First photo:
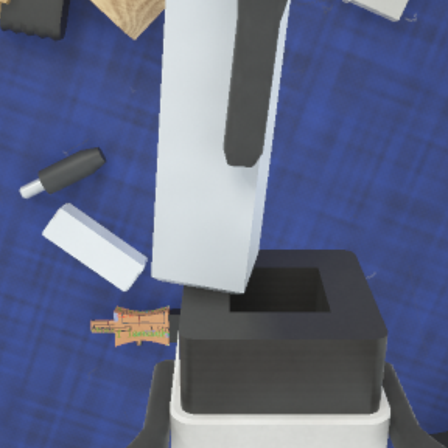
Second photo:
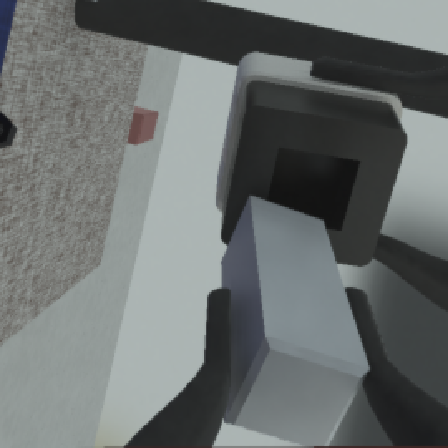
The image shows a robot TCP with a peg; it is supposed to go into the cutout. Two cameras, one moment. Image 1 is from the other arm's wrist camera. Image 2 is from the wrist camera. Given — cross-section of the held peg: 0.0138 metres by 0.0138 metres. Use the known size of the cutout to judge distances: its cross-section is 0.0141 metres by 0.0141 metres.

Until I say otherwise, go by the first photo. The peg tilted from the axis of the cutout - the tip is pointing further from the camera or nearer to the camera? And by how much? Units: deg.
further, 2°
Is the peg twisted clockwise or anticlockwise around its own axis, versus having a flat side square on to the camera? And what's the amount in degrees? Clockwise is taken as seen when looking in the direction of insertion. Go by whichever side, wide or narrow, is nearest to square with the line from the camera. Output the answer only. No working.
clockwise, 10°
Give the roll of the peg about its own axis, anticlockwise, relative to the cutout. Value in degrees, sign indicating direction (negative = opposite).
-11
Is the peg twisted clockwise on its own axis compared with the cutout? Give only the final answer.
yes
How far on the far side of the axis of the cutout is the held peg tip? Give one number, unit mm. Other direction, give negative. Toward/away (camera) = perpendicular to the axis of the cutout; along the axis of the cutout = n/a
5
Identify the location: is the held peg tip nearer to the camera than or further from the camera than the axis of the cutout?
further
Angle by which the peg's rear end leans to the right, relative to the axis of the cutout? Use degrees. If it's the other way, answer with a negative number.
5
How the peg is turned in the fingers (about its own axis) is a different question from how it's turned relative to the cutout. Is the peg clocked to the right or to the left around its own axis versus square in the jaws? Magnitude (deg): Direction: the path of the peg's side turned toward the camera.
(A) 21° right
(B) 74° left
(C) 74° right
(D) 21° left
D
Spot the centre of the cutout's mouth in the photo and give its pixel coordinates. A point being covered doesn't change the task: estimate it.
x=276, y=288
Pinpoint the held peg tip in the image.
x=206, y=269
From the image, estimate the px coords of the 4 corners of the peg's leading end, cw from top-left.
x=179, y=246, x=250, y=259, x=237, y=294, x=159, y=280
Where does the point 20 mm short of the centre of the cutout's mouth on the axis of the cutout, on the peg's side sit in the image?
x=281, y=159
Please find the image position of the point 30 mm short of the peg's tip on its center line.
x=224, y=76
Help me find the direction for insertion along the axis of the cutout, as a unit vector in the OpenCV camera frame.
[0.00, 0.92, 0.39]
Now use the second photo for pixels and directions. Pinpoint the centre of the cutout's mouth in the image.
x=310, y=190
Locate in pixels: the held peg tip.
x=271, y=238
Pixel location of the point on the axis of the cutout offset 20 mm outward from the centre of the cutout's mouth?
x=320, y=255
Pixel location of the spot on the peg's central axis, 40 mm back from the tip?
x=294, y=388
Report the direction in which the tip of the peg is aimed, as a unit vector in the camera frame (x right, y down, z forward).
[-0.02, -0.34, 0.94]
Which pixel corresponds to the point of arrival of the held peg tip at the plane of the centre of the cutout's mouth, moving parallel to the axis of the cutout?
x=271, y=236
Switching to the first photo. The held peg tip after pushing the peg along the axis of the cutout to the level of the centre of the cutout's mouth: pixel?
x=207, y=273
